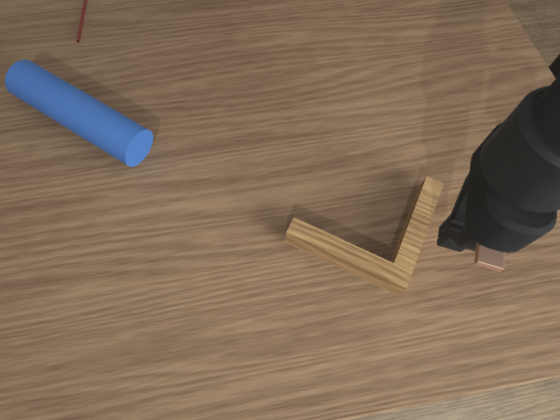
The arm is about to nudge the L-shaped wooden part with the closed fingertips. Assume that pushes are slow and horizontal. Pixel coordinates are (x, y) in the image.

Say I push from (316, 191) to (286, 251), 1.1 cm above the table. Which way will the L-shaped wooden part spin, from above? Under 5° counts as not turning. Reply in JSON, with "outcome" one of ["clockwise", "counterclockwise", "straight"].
{"outcome": "counterclockwise"}
